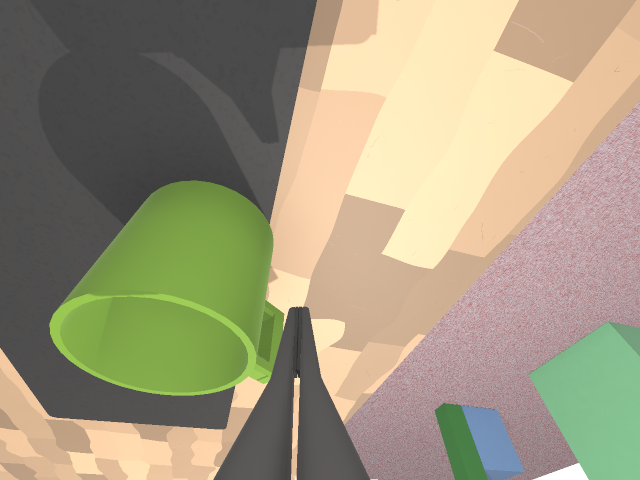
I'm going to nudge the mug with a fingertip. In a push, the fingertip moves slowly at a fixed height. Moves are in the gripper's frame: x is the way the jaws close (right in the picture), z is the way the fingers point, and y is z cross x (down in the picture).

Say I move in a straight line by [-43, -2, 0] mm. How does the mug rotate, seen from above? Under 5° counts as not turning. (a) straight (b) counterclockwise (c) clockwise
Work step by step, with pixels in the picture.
The push goes from [299, 310] to [198, 311].
In the picture, it goes mostly left.
The center of mass is at [201, 281]. Projected to the push's height, it's at [180, 336].
The push's line passes above the center of mass.
Pushing left, above the center of mass, turns it counterclockwise.
Answer: b
